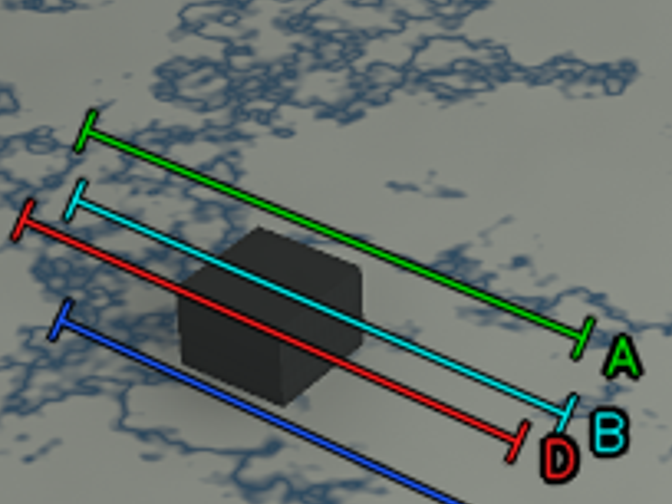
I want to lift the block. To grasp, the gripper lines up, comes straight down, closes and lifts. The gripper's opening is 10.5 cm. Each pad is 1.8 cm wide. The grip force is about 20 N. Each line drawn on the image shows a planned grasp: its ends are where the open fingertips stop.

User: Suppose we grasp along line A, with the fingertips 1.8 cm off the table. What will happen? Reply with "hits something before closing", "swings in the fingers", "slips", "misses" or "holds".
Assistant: misses
